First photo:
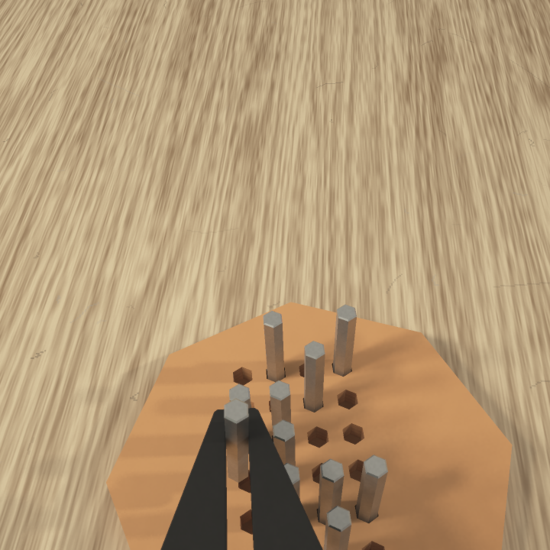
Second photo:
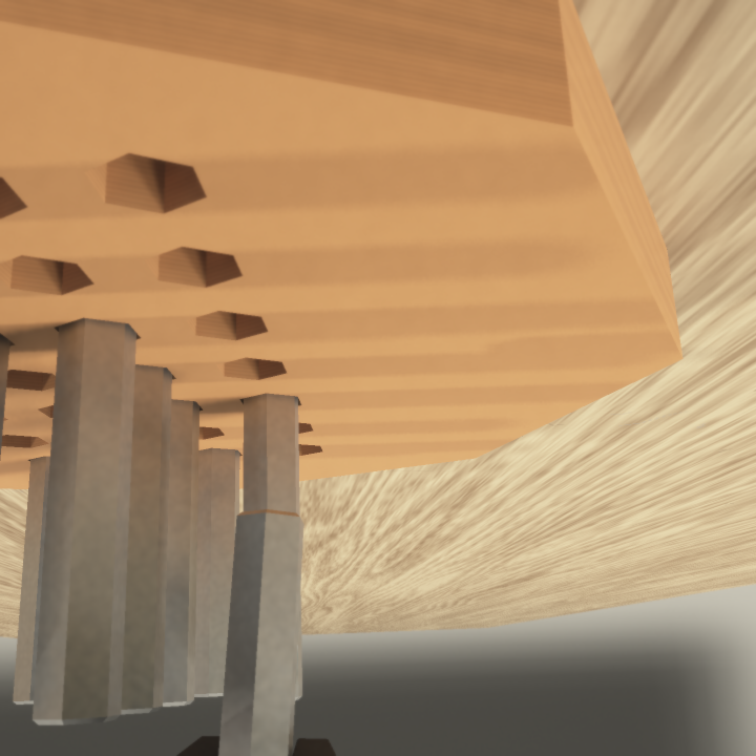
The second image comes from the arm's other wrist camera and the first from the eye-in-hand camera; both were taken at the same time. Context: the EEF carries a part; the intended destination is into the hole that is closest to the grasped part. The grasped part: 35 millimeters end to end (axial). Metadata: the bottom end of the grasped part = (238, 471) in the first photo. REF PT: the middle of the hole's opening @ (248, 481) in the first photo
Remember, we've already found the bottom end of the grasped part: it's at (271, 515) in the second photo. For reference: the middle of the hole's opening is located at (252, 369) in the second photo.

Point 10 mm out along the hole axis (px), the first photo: (246, 465)
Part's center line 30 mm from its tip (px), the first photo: (236, 419)
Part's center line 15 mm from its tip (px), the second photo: (258, 716)
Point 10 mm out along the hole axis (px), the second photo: (252, 482)
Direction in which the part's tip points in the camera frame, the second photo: [0.02, -0.94, 0.34]
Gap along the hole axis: 13 mm
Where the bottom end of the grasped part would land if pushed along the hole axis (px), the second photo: (270, 357)
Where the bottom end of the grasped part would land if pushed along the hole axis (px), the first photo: (241, 492)
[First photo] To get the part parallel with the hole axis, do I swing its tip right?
Yes
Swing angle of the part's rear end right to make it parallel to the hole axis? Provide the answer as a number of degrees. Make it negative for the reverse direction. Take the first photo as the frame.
-3
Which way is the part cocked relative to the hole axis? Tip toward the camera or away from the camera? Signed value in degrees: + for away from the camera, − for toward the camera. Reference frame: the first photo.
3
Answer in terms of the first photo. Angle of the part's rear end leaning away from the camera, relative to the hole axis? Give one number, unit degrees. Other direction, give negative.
-3
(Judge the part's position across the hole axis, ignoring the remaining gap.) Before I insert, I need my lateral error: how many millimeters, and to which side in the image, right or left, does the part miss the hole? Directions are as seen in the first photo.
2 mm, left
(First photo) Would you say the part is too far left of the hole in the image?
Yes
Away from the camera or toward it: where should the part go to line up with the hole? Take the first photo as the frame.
Away from it
